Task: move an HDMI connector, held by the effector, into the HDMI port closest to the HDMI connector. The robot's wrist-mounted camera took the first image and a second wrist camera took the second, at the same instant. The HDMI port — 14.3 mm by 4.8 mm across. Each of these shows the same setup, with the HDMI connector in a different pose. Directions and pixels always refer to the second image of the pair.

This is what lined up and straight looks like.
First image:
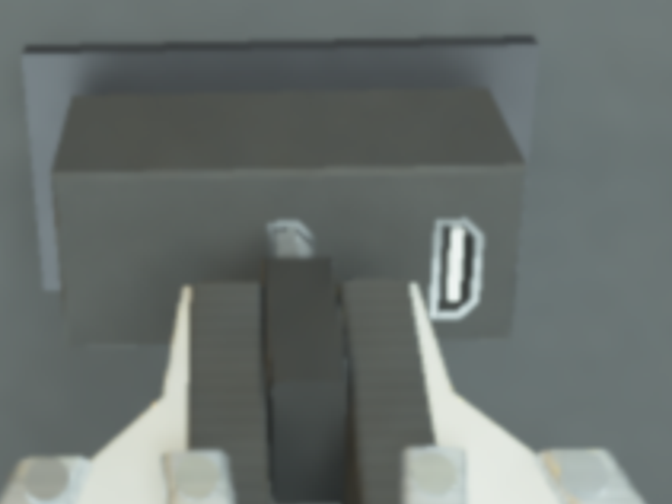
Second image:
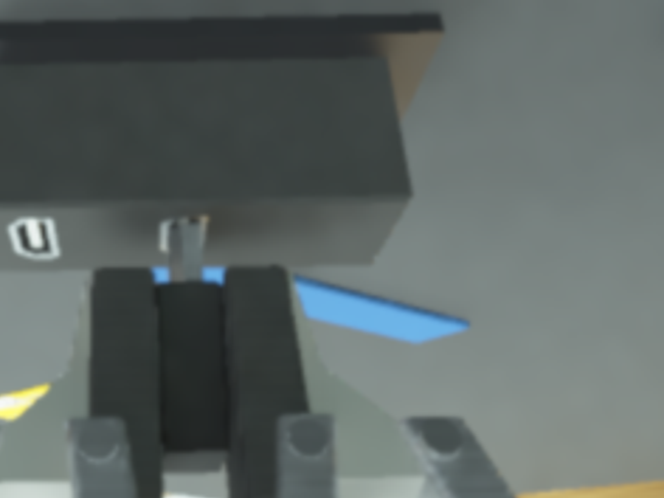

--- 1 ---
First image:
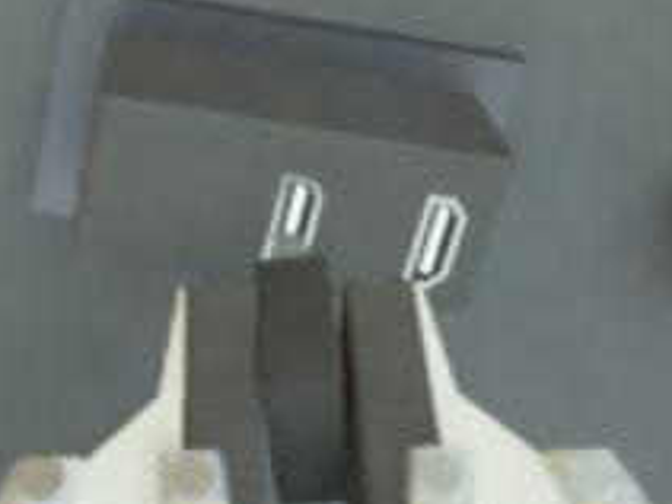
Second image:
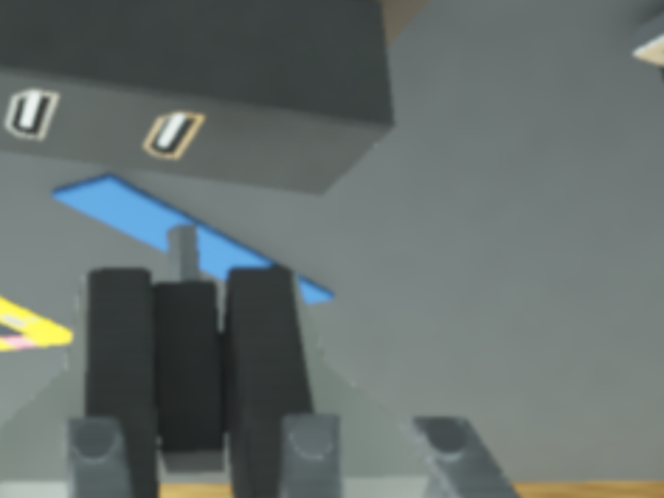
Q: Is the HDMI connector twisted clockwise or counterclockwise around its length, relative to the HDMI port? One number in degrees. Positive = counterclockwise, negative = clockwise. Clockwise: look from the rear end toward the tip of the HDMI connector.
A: 18
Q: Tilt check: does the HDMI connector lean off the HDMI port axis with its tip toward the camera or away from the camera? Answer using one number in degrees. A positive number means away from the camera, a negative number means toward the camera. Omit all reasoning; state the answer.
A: 0
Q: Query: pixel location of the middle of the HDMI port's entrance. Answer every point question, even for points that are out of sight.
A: (170, 135)
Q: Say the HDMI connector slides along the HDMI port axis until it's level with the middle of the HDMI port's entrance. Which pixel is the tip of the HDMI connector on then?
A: (185, 142)
